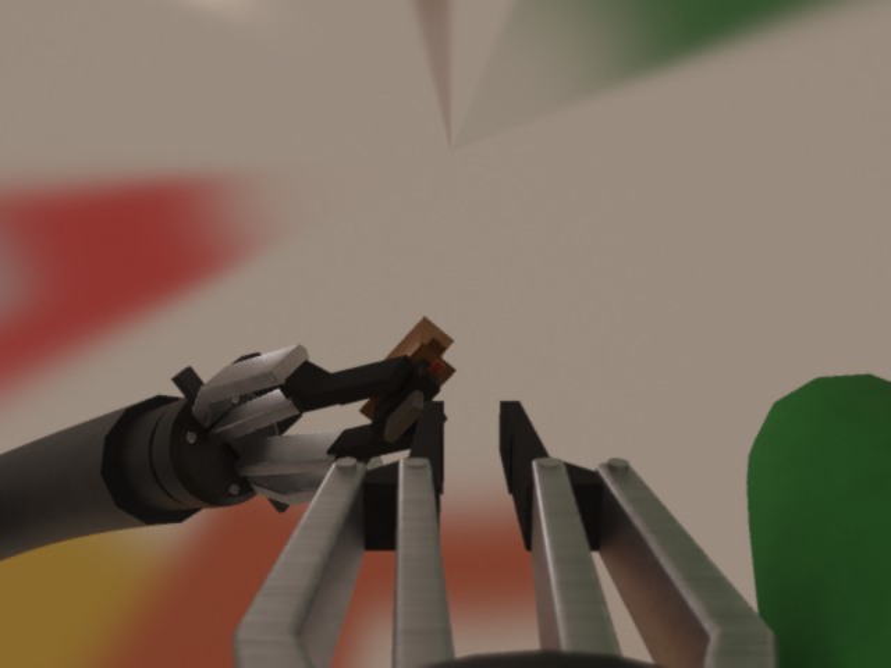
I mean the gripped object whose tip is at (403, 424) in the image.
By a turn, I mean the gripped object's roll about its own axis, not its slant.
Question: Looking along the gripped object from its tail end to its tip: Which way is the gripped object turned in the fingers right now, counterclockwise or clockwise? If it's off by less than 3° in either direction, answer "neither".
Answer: clockwise

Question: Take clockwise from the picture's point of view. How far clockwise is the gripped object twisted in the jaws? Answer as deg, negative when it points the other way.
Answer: -19
